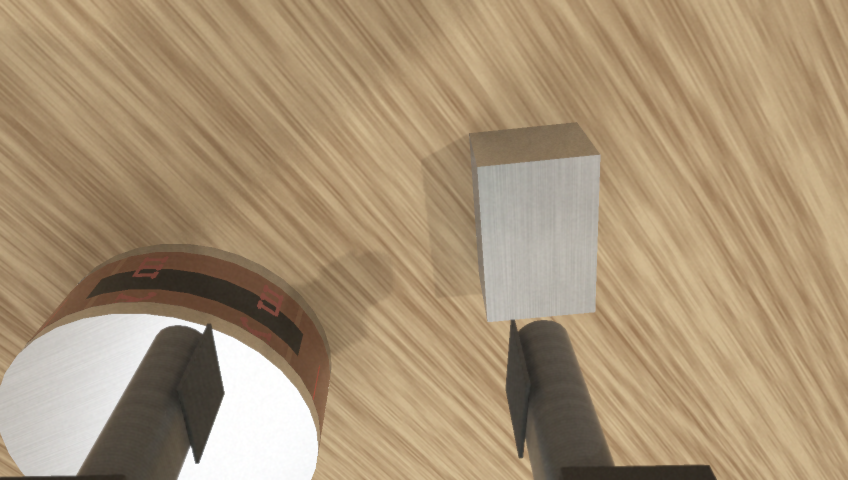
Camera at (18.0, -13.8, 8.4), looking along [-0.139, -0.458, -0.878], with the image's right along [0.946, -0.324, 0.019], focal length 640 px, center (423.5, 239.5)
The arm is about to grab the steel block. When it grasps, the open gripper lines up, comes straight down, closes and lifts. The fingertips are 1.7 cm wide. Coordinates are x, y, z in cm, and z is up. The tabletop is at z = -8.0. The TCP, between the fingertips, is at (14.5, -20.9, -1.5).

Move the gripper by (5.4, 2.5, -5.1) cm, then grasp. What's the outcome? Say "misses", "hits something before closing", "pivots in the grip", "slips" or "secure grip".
misses

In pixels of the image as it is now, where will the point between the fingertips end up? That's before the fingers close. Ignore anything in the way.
(551, 77)
